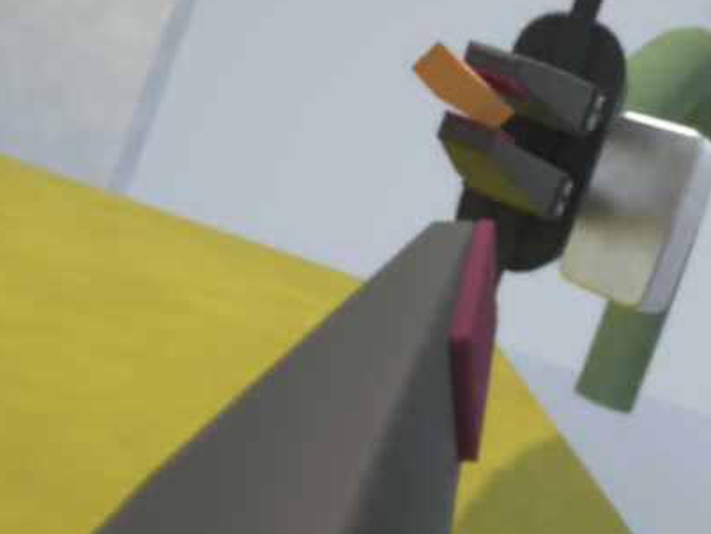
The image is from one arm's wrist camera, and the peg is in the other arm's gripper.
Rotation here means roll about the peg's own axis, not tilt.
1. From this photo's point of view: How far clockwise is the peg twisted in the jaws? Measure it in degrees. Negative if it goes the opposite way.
28
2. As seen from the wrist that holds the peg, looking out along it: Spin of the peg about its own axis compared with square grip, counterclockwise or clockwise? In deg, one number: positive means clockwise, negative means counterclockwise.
-28
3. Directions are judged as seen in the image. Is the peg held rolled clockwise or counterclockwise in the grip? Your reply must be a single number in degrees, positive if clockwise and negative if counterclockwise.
28
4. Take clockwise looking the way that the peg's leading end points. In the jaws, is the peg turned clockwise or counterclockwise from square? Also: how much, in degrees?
counterclockwise, 28°
